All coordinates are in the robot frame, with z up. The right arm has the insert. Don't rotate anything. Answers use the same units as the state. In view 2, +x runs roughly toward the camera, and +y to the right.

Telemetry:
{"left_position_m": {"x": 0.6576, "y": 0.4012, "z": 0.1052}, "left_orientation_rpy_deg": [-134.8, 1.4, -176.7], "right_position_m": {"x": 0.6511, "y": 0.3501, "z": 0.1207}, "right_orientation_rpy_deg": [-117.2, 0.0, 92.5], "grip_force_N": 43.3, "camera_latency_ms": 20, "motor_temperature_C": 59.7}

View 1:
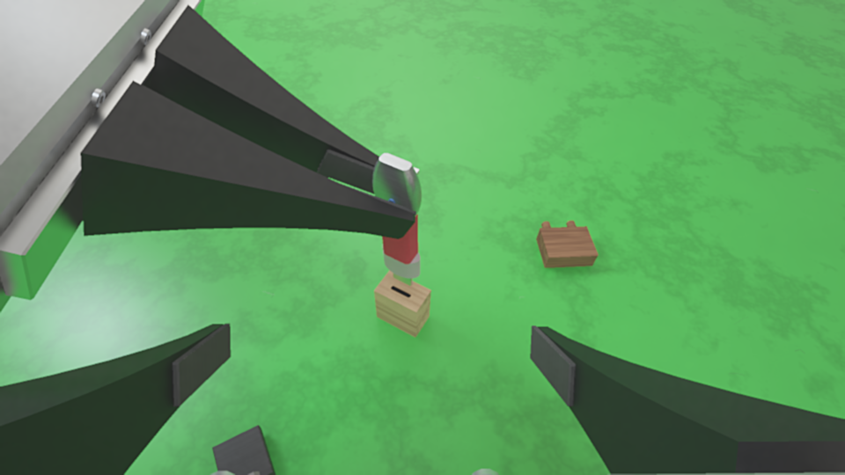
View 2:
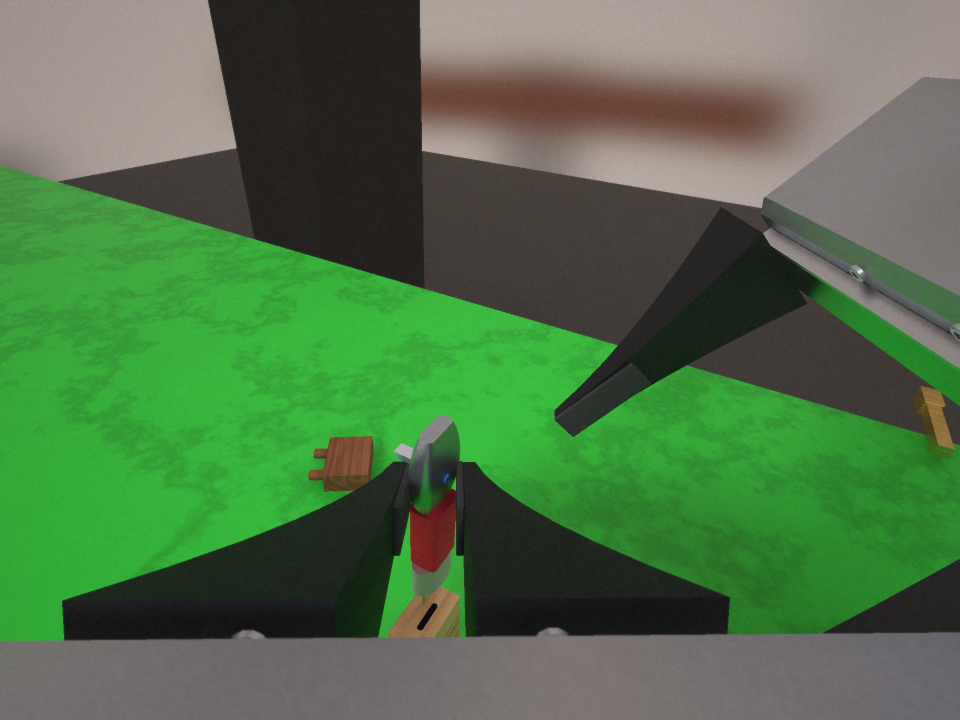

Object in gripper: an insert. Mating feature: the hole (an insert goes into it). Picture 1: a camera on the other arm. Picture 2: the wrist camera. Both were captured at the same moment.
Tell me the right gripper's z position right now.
0.1207 m
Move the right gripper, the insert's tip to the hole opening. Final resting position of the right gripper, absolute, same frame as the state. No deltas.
{"x": 0.6524, "y": 0.3486, "z": 0.1083}
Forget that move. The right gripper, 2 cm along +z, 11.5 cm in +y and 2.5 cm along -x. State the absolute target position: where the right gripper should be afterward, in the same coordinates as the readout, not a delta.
{"x": 0.6261, "y": 0.4651, "z": 0.1407}
